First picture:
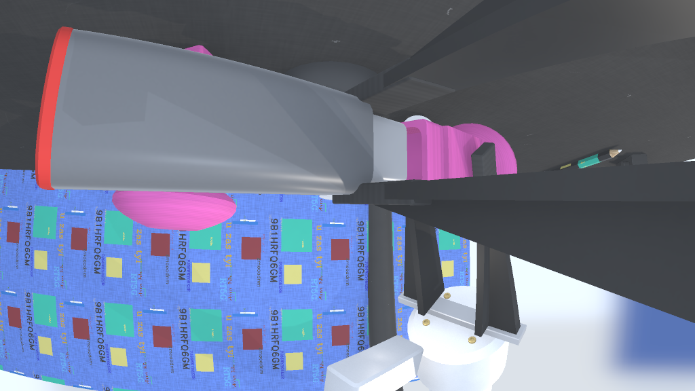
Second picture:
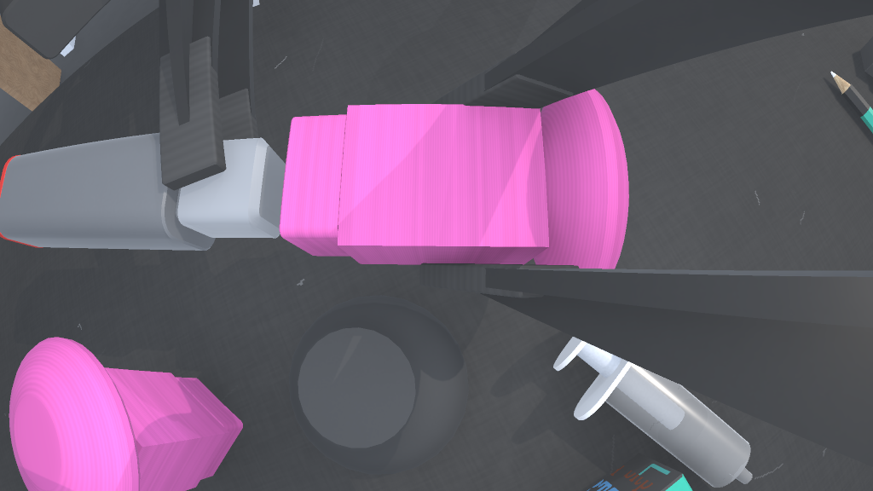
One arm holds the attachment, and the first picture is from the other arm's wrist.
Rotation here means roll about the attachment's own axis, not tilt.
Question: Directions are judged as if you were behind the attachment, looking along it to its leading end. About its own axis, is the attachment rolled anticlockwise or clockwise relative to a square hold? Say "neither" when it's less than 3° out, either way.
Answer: clockwise
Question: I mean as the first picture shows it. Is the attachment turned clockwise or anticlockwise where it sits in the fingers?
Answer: anticlockwise
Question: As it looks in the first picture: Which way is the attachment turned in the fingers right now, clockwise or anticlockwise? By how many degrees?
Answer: anticlockwise, 9°
